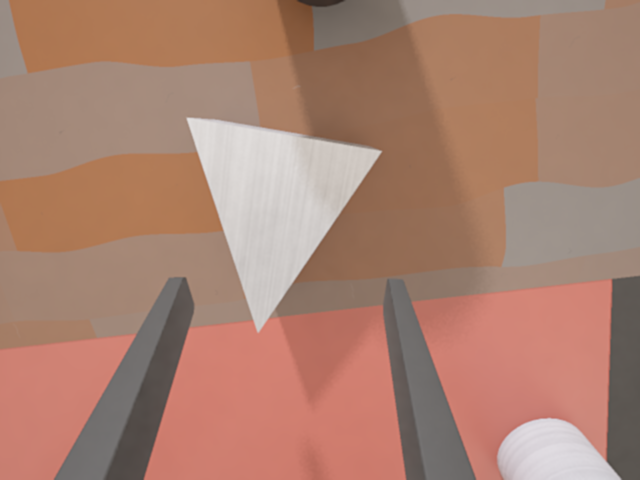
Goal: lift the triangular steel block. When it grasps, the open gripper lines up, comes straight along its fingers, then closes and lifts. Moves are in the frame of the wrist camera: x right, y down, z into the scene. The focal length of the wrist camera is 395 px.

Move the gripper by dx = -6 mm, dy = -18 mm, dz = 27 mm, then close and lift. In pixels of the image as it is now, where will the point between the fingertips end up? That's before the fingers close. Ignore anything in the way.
(277, 236)

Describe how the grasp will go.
It slips out of the fingers as they lift.

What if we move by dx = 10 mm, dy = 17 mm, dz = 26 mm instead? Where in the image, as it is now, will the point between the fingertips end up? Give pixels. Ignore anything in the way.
(319, 329)

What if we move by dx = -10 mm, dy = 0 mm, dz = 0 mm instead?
(253, 292)
